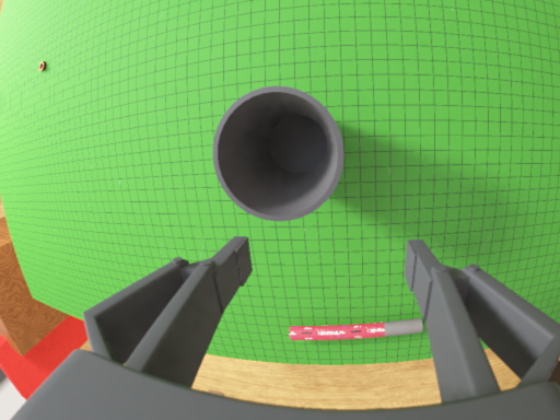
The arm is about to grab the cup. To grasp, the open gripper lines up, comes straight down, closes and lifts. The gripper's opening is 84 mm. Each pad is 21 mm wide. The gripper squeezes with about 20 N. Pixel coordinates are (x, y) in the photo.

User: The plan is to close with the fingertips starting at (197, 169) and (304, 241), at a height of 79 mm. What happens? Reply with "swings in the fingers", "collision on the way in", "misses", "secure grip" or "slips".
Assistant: slips
